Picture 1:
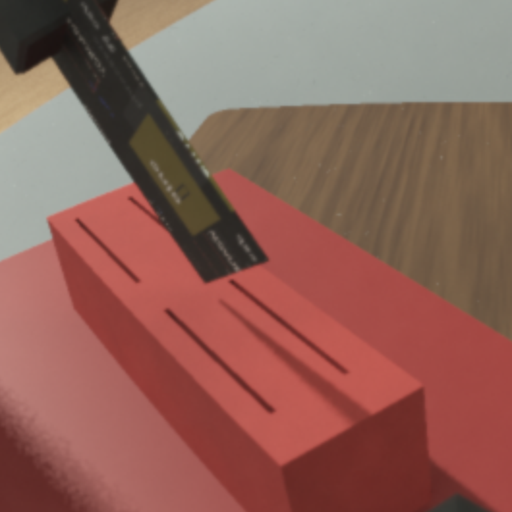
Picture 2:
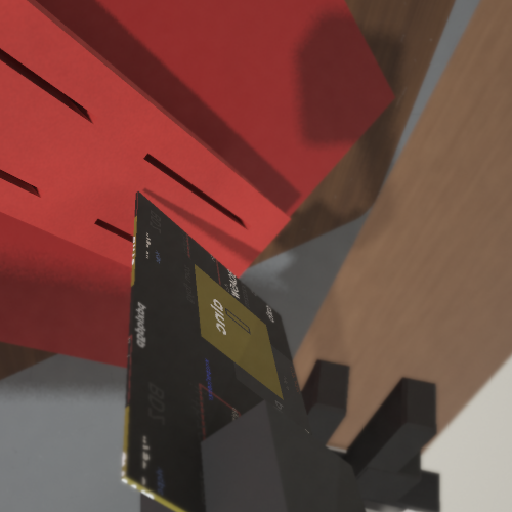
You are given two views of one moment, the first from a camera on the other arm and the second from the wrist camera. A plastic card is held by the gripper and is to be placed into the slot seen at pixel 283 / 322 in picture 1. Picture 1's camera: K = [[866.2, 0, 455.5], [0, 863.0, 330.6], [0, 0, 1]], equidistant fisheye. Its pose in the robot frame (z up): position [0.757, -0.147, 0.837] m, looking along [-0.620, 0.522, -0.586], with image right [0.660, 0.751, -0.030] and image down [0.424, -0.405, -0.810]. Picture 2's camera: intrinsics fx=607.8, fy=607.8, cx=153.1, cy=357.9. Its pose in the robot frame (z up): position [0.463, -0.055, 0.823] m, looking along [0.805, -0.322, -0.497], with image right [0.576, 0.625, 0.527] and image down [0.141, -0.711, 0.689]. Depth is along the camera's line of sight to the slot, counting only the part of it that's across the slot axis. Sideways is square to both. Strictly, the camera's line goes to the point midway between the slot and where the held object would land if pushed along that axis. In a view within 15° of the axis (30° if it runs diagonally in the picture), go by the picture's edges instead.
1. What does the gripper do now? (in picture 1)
Swing the plastic card's back end 25 degrees right and 25 degrees towards the camera, pivoting on its tip. Move the plastic card 9.5 mm right and 1.5 mm away from the camera. Then guide it straight in.
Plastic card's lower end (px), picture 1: (233, 273)
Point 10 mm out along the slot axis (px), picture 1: (277, 288)
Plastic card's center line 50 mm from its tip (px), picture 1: (113, 97)
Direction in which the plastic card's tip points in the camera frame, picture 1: [0.53, 0.80, 0.28]
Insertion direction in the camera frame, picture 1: [0.03, 0.81, 0.59]
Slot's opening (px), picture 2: (204, 196)
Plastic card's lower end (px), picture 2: (213, 258)
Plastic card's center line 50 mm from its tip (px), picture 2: (232, 392)
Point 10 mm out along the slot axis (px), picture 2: (226, 218)
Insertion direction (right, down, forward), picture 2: [-0.53, -0.69, 0.50]
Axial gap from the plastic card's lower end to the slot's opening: 17.1 mm
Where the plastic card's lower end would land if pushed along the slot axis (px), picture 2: (177, 220)
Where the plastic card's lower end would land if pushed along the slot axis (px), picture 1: (245, 333)
